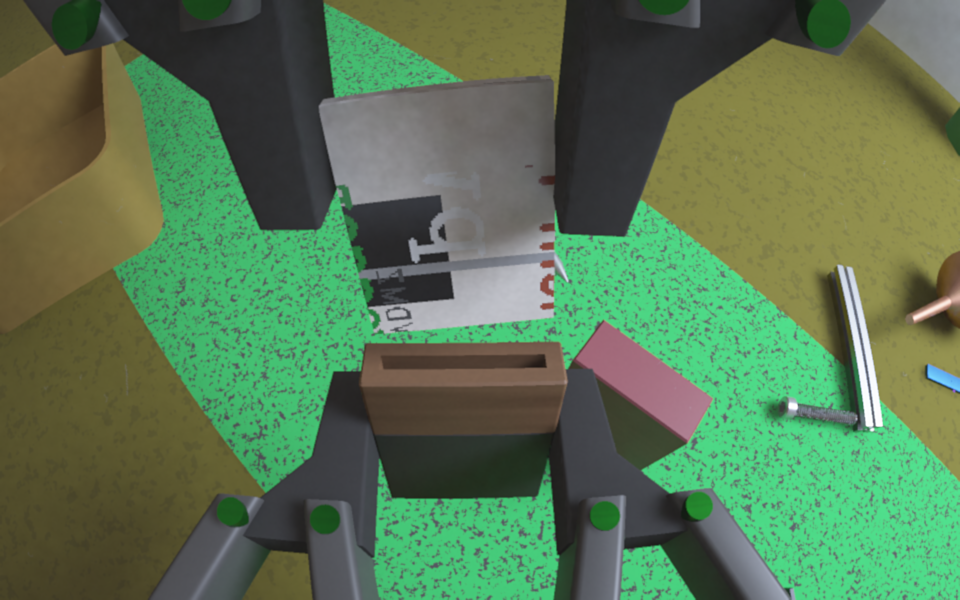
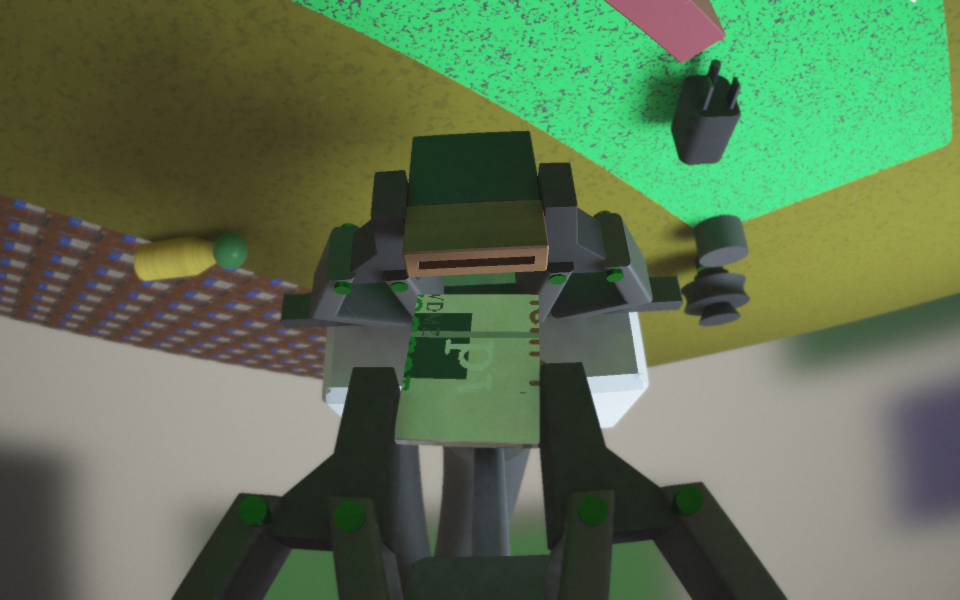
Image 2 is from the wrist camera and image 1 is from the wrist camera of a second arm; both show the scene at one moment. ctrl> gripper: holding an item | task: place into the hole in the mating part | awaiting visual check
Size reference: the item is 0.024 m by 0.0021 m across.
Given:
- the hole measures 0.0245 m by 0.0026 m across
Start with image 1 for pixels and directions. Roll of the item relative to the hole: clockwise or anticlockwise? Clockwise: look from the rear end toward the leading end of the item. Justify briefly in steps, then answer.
Across its leading end, its midline runs from (375, 330) to (552, 313)
Matched to the hole, that would run from (375, 328) to (552, 315)
So it's rolled about 2° anticlockwise
=> anticlockwise
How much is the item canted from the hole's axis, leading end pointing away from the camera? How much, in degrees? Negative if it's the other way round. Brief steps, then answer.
If it were straight, the item would be seen about 43° from end-on
It's seen about 48° from end-on
Its rear end leans 48 - 43 = 5° further from the camera, so its leading end points nearer to the camera
=> -5
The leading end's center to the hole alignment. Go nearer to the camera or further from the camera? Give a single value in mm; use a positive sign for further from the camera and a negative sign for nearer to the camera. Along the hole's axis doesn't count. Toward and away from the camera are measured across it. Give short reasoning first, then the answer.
Image 1: leading end at (463, 322), hole at (462, 362)
Image 2: leading end at (478, 297), hole at (476, 262)
Let g be the gap along the axis, d the offset away from image 1's camera, and s the offset to the right in image 1
s ≈ 0.1 mm
In image 1 it looks 5.4 mm out along the axis: 0.62 g + 0.78 d = 5.4
In image 2 it looks 6.9 mm out along the axis: 0.77 g - 0.64 d - 0.01 s = 6.9
Solving: g = 8.9 mm, d = -0.1 mm
=> +0.1
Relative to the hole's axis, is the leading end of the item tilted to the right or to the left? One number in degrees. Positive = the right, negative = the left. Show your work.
Leading end at (463, 322)
30 mm back along its center line: (436, 104)
If it were straight, that would be at (462, 112)
The difference has a component of 26.8 px to the left
At about 9.95 px/mm, that's 26.8 / 9.95 = 2.7 mm
Its rear end leans asin(2.7 / 30) = 5° that way, so its leading end points to the right
=> +5
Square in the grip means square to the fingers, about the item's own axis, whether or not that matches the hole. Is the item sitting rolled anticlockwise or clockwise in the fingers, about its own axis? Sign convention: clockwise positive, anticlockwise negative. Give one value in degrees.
-4
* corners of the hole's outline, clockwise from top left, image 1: (380, 355), (545, 354), (546, 367), (379, 369)
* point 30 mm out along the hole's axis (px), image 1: (461, 186)
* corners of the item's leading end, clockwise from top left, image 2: (418, 293), (538, 293), (538, 300), (419, 300)
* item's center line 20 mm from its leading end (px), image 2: (470, 383)
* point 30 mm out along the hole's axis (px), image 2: (481, 393)
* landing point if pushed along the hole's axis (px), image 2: (476, 263)
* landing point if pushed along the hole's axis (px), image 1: (463, 362)
